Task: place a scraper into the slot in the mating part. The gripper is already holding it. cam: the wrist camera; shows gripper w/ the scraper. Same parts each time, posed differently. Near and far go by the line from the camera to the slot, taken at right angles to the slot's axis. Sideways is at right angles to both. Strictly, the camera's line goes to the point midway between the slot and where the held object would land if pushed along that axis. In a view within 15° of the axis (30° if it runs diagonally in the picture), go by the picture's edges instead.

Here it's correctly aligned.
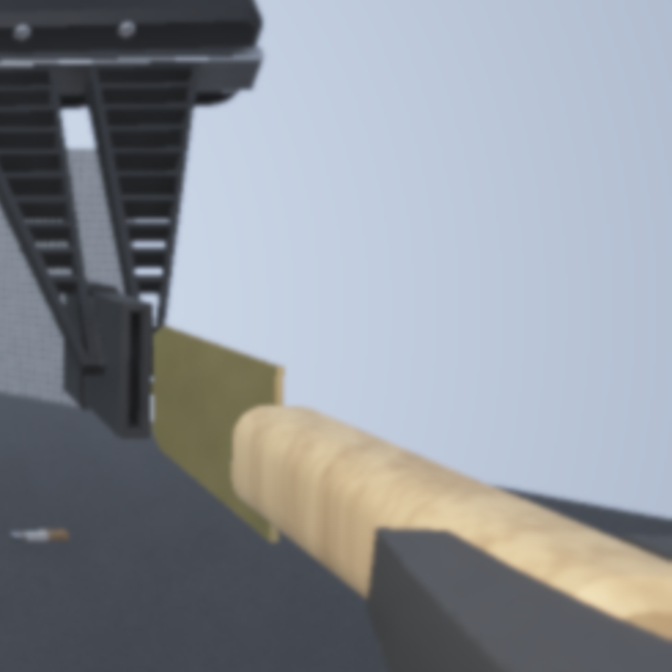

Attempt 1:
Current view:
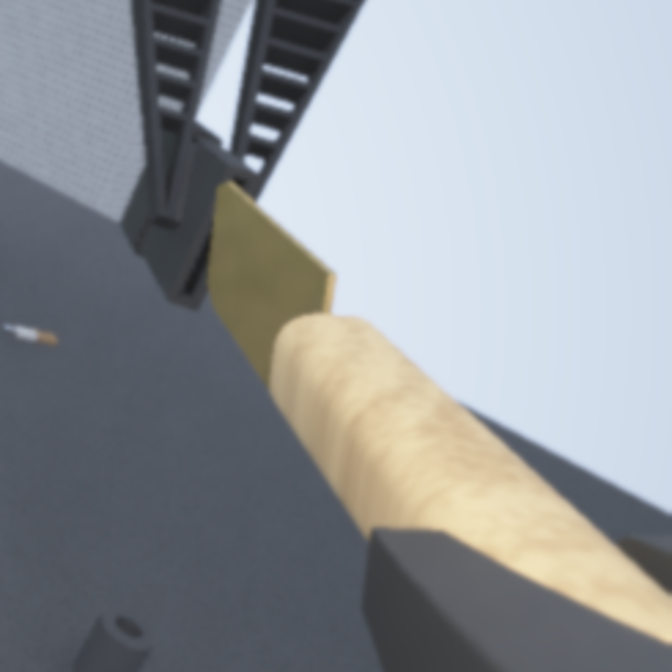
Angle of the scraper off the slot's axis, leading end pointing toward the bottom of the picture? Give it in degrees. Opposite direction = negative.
0

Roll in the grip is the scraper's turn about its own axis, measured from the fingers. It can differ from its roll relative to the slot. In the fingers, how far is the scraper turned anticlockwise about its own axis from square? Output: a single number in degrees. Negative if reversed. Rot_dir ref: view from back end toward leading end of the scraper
1

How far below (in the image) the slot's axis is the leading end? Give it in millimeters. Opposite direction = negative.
-2.5

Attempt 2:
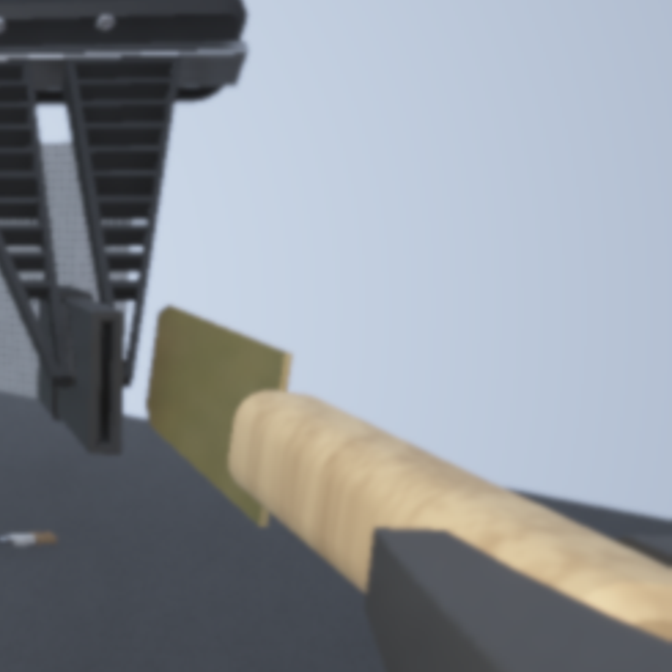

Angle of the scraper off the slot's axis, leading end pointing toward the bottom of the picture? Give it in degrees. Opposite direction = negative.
-2

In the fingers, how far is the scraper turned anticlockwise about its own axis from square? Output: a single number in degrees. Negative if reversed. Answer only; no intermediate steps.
-5

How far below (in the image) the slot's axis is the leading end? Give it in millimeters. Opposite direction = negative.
-6.1
